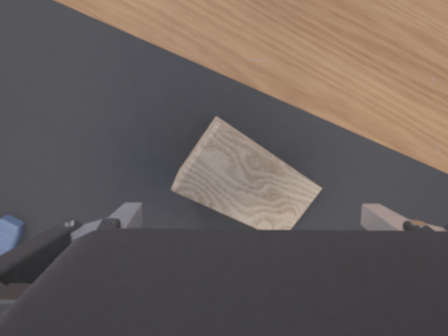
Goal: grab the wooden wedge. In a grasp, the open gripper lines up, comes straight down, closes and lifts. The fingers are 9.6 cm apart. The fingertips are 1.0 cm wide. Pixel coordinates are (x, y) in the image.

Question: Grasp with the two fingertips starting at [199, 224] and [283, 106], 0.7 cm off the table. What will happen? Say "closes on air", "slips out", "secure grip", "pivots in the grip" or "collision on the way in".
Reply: secure grip
